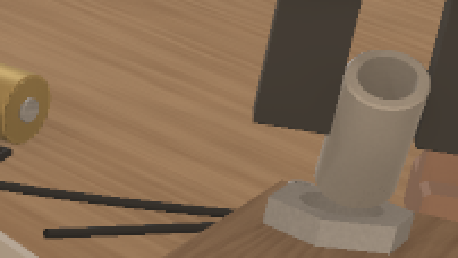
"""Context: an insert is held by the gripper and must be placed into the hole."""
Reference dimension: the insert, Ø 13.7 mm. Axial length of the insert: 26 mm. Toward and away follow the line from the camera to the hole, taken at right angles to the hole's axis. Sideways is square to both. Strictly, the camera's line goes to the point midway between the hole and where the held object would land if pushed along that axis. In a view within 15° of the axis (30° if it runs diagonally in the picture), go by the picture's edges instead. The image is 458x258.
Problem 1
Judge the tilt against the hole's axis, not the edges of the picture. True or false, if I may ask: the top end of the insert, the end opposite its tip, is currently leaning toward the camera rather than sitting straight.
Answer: True
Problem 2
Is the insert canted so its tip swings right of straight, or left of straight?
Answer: Left
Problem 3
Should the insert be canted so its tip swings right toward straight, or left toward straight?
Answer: Right
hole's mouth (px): (341, 204)
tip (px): (355, 178)
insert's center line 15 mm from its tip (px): (374, 120)
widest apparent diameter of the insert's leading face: 83 px
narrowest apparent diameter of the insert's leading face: 59 px
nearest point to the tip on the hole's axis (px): (348, 177)
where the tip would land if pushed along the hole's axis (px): (348, 205)
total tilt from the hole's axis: 35°
